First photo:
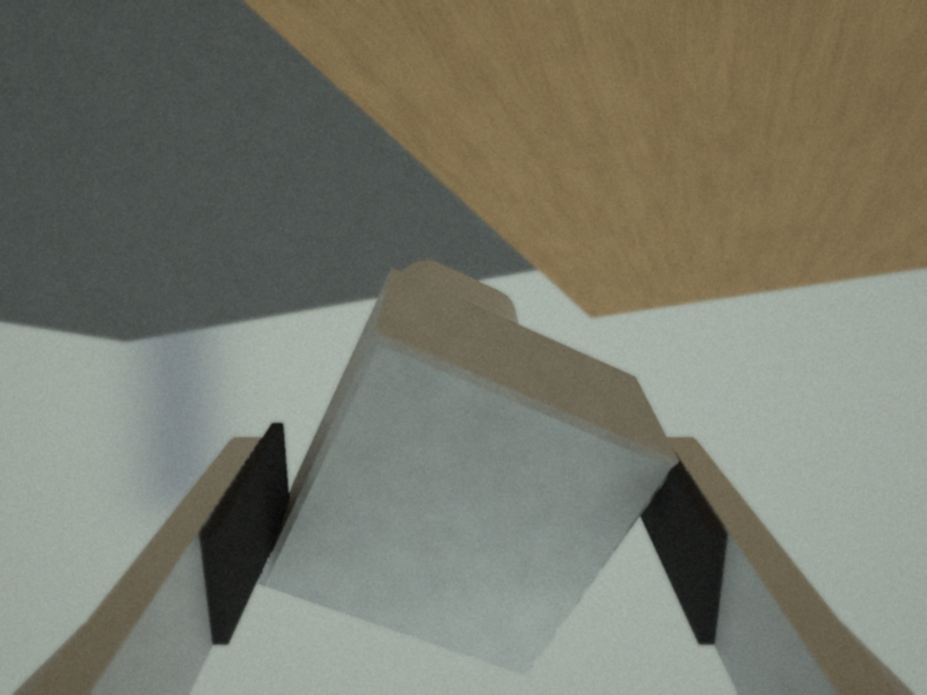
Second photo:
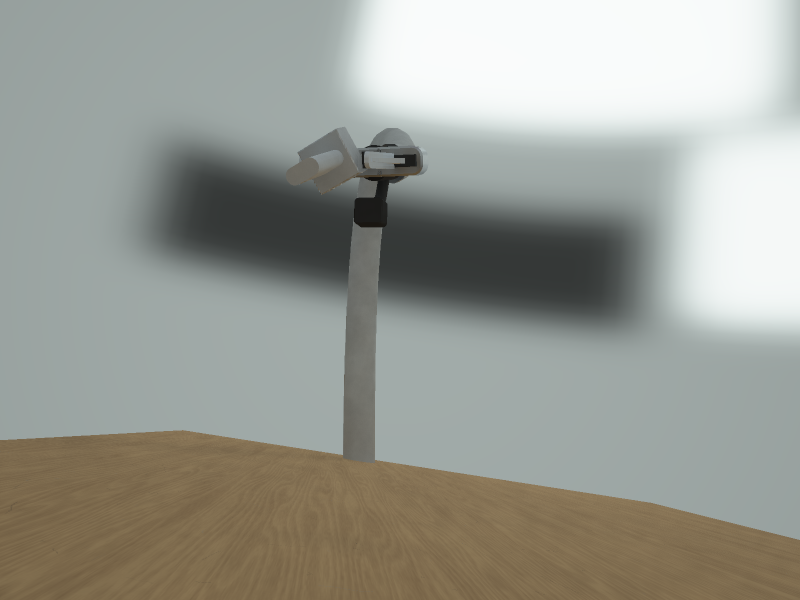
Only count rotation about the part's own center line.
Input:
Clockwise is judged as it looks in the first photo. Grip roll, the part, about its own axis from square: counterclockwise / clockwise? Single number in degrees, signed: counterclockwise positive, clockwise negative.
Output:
-25.7
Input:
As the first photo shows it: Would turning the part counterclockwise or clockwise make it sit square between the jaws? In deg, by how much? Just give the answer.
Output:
Counterclockwise, 25.7°
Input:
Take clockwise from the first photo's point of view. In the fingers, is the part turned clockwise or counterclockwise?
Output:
Clockwise
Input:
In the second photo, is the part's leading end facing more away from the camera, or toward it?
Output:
Toward
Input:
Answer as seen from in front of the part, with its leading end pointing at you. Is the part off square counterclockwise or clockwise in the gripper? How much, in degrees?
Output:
Counterclockwise, 25.7°
